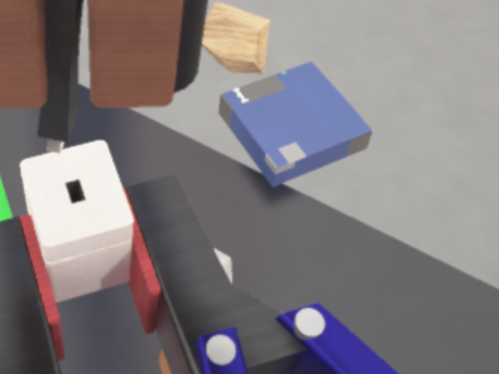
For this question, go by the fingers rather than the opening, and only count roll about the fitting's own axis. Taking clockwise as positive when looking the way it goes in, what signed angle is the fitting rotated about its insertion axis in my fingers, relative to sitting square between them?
13.2°

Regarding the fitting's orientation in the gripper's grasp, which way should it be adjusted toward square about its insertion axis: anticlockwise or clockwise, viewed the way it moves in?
Anticlockwise

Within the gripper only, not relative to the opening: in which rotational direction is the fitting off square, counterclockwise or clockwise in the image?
Clockwise

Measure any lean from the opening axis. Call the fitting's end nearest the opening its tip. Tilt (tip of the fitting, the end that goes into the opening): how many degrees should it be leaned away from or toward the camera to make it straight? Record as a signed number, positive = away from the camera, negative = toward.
2.9°

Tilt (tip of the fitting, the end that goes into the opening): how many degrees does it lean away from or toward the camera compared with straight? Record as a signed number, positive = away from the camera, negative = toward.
-2.9°

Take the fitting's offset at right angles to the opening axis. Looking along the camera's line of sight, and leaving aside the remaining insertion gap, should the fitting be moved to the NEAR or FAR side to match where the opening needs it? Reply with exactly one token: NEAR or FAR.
FAR

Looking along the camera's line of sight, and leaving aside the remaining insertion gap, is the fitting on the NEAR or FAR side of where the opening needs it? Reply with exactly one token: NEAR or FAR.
NEAR

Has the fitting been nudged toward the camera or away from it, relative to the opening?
Toward it

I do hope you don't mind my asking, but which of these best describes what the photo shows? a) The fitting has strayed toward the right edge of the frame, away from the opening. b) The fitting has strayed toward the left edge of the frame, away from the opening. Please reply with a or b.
b

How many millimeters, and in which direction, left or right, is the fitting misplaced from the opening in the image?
2.3 mm, left

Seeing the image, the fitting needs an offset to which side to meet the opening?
The right

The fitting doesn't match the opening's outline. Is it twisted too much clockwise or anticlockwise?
clockwise

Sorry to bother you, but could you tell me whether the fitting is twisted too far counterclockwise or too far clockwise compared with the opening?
Clockwise

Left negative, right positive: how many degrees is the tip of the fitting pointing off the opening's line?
-5.2°
